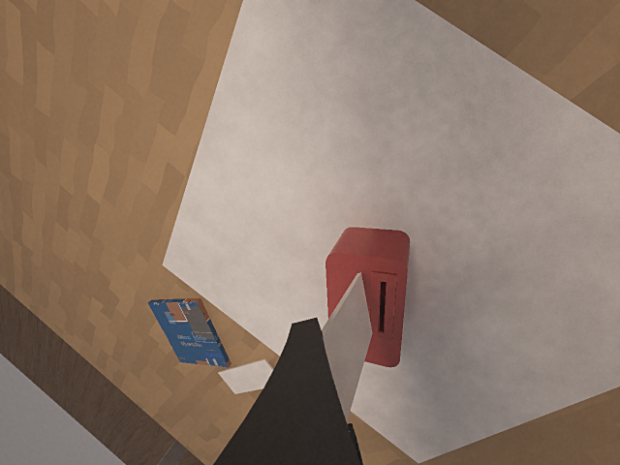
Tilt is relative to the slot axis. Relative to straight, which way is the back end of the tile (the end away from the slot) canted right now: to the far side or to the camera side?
Camera side
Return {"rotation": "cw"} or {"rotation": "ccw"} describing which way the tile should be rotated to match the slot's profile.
{"rotation": "cw"}
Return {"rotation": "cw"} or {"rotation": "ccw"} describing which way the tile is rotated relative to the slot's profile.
{"rotation": "ccw"}
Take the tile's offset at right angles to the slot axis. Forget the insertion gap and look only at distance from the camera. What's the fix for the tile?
Move it away from the camera.
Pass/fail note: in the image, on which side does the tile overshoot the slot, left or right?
Left
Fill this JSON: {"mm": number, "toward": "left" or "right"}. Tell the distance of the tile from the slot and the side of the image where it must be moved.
{"mm": 11.4, "toward": "right"}
